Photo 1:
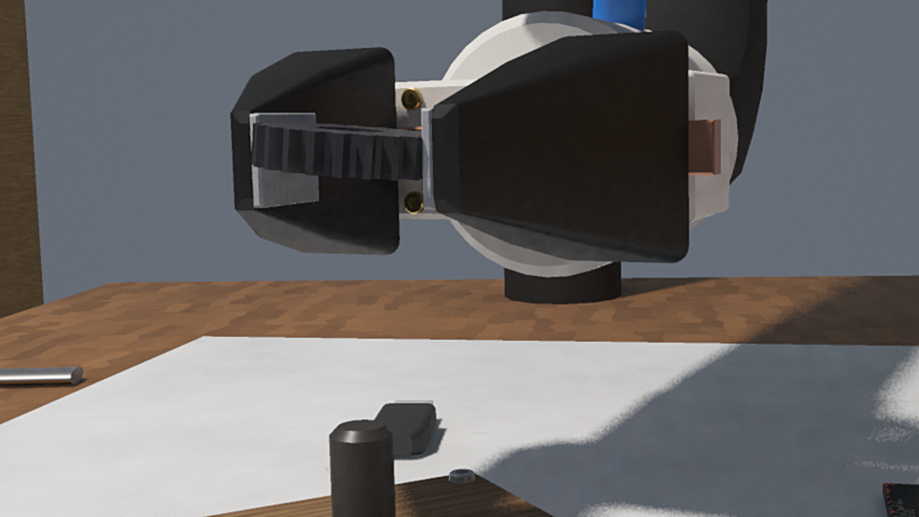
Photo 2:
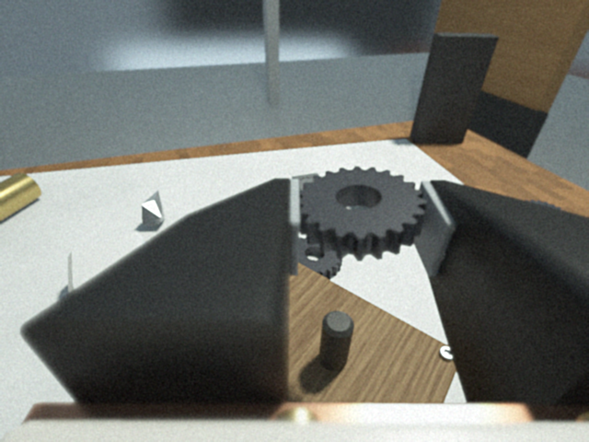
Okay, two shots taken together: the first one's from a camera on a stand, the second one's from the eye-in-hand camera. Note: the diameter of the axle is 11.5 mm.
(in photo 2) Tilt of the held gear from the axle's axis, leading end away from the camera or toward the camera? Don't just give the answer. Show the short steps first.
If it were straight, the held gear would be seen about 54° from end-on
It's seen about 53° from end-on
Its top leans 54 - 53 = 1° toward the camera, so its leading end points away from the camera
=> Away

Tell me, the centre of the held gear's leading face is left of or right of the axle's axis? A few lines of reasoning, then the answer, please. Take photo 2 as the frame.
Leading end at (357, 218), axle at (338, 321)
Gap along the axis ≈ 45.3 mm
Pushed straight on, it lands at (341, 320)
Its miss has a component of 2.4 px right
Scale that way ≈ 2.87 px/mm
Offset = 2.4 / 2.87 = 0.8 mm
=> Right
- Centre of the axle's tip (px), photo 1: (360, 425)
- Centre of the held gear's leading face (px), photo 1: (347, 170)
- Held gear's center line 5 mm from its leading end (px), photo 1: (349, 141)
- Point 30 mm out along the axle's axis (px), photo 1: (355, 257)
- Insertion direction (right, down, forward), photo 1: [0.02, 0.99, 0.11]
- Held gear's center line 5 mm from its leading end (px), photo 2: (358, 203)
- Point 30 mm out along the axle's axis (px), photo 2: (348, 259)
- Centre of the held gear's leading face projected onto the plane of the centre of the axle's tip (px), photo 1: (356, 424)
